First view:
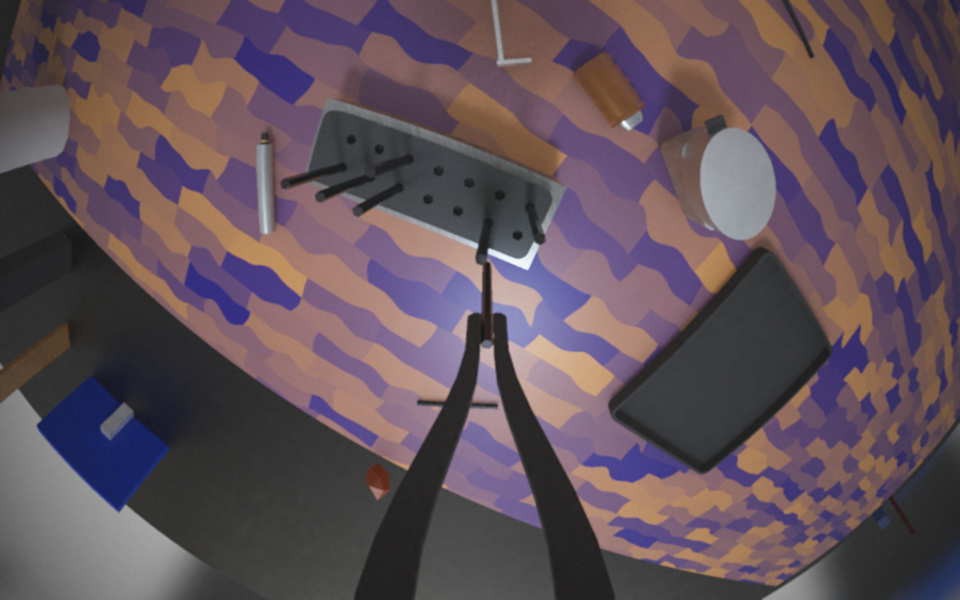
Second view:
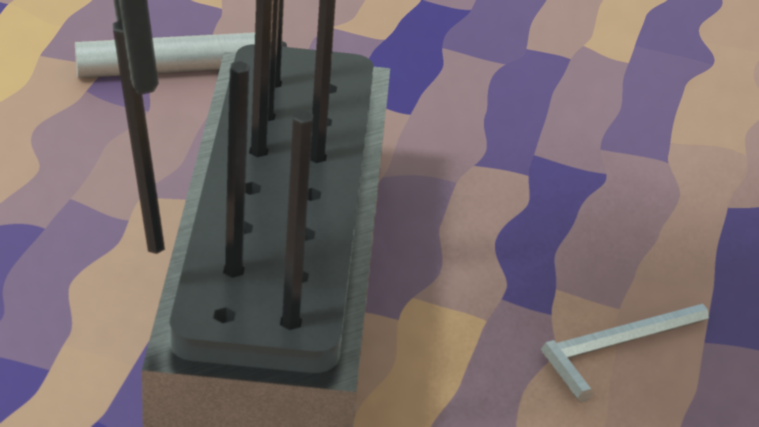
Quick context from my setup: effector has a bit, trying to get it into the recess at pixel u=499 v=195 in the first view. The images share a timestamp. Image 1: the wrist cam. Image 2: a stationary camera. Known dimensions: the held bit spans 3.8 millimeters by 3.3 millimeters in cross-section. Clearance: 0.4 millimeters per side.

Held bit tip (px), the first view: (487, 265)
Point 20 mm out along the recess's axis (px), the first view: (499, 204)
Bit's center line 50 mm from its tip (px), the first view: (486, 339)
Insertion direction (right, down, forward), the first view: [0.07, -0.41, 0.91]
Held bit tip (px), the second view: (156, 248)
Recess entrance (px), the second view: (298, 276)
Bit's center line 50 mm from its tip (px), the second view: (123, 35)
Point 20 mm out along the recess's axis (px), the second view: (303, 196)
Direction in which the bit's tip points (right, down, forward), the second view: [0.02, 0.73, 0.68]
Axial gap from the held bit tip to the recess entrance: 8.6 mm
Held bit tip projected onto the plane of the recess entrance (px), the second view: (156, 282)
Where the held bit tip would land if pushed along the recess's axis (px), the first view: (487, 258)

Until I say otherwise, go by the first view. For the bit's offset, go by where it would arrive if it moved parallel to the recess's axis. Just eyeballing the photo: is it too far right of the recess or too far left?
It's too far left.

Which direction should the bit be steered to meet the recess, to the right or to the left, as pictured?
It should be steered to the right.

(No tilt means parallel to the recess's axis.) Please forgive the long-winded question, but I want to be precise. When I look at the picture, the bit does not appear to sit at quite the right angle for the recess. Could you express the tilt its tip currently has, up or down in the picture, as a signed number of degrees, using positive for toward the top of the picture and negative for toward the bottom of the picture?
+6°

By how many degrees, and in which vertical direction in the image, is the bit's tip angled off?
6° up

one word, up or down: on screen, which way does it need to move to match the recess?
up

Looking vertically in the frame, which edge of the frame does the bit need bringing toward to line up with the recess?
The top edge

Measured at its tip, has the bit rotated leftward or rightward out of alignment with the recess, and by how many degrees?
Leftward, 3°

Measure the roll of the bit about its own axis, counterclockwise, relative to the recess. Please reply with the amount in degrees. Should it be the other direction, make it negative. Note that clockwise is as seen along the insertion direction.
14

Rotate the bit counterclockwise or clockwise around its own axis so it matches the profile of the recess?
Clockwise

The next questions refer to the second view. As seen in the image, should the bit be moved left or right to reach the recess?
Right

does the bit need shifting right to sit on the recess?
yes
